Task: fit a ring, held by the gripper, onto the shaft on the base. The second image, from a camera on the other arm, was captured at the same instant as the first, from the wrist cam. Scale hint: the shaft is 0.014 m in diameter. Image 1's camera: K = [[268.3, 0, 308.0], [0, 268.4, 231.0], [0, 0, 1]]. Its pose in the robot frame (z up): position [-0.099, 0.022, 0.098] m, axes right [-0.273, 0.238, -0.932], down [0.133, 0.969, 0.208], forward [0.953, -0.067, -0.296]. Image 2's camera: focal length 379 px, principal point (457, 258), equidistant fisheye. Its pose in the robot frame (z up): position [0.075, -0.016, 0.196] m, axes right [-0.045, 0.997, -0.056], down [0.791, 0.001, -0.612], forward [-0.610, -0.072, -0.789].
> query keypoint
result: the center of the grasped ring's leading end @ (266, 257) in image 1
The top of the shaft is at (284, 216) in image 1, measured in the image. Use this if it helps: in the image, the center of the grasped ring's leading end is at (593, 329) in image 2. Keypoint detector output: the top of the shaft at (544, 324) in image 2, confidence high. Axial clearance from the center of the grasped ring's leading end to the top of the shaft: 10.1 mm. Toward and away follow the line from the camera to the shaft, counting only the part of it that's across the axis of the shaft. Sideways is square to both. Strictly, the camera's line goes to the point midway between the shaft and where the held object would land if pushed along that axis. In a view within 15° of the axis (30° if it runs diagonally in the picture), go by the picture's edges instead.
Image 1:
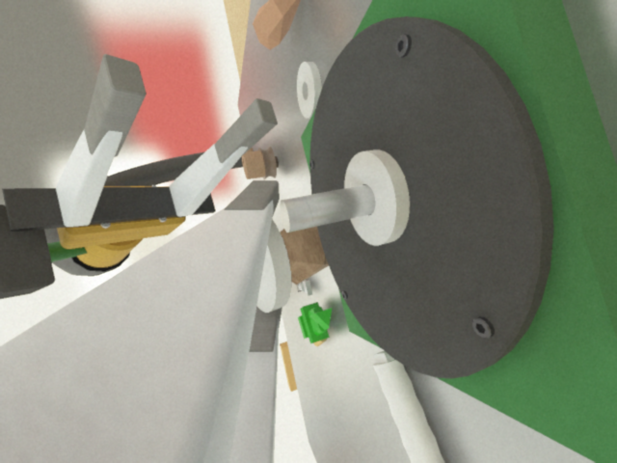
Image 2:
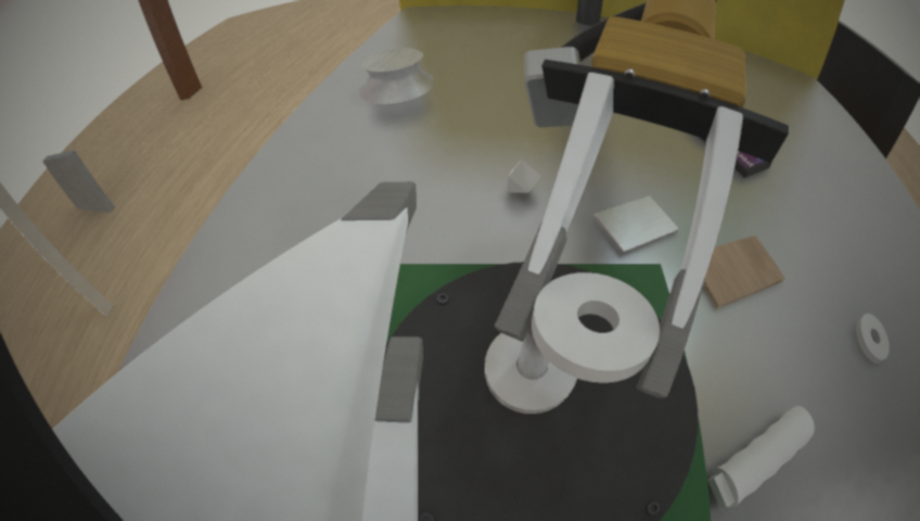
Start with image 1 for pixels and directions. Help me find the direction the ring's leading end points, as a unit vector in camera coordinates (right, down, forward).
[0.83, -0.20, 0.51]
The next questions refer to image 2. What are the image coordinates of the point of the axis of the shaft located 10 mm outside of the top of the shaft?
(548, 310)
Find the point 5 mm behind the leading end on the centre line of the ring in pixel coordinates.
(597, 319)
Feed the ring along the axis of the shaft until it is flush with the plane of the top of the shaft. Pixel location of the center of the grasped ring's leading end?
(586, 342)
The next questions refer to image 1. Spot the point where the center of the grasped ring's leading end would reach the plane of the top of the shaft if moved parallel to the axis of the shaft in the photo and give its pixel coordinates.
(289, 252)
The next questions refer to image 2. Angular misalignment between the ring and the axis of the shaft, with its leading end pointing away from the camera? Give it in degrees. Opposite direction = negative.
-13
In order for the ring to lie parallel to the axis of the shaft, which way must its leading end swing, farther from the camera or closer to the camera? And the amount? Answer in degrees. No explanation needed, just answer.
13 degrees farther
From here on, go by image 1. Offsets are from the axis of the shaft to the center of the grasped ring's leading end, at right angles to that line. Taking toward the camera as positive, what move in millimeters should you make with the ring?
6.5 mm
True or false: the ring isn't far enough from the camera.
False
